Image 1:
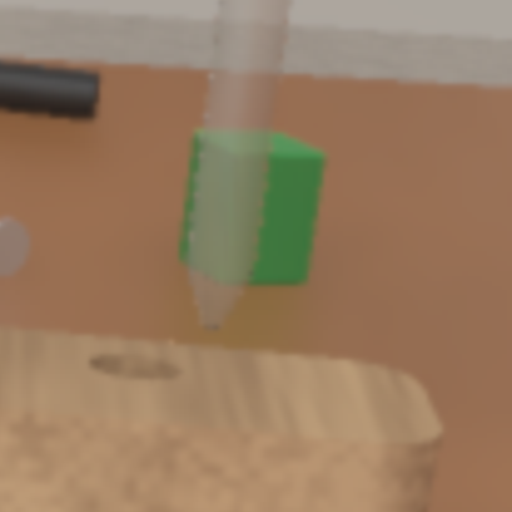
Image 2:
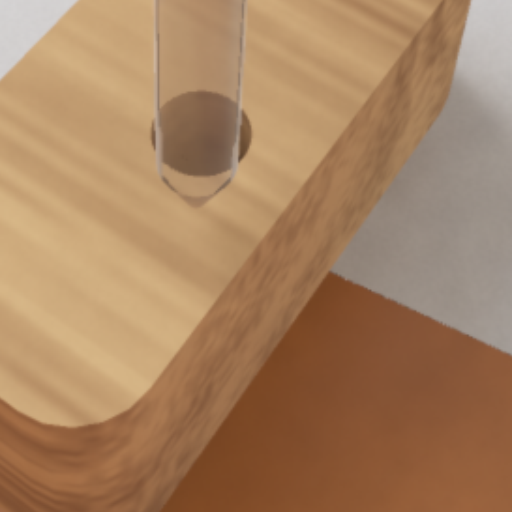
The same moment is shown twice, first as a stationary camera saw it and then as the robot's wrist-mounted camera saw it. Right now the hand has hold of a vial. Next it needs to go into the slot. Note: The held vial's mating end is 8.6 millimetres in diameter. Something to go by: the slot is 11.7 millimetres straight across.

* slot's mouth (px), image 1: (134,366)
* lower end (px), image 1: (212,326)
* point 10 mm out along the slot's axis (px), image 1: (143,289)
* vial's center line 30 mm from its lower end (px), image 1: (243,89)
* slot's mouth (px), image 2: (201,132)
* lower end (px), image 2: (196,199)
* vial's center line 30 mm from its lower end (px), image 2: (199,32)
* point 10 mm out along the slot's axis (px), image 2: (202,82)
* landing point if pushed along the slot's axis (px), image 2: (195,220)
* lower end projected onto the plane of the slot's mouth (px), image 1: (207,361)
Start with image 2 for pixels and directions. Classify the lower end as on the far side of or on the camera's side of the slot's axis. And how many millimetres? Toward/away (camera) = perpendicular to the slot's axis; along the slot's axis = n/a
camera's side, 11.4 mm
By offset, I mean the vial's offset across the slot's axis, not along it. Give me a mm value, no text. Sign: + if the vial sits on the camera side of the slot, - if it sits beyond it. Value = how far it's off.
11.4
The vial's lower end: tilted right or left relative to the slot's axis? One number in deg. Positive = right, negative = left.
0
